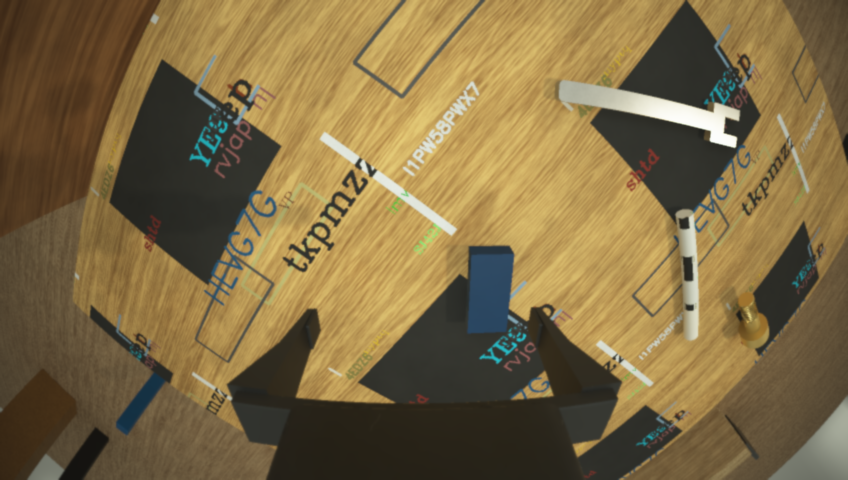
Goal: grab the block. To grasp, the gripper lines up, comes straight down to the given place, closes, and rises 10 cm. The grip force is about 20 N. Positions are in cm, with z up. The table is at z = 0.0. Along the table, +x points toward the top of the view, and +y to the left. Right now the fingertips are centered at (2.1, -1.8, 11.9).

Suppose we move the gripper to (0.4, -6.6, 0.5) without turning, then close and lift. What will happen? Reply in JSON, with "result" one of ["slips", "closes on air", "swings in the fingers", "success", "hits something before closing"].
{"result": "success"}

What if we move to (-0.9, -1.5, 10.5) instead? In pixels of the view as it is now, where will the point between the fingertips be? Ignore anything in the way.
(419, 354)

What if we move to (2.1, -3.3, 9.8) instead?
(455, 295)
